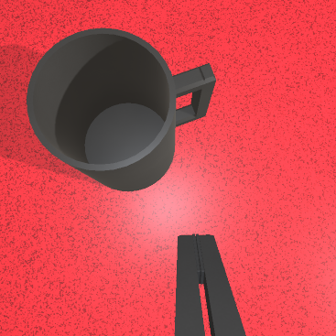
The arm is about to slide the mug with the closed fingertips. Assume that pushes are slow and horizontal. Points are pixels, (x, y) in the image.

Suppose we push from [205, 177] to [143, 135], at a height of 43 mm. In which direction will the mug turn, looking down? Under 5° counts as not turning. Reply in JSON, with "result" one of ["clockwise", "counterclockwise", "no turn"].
{"result": "no turn"}

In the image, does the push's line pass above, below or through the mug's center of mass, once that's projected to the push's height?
Through it

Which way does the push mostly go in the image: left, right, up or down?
left
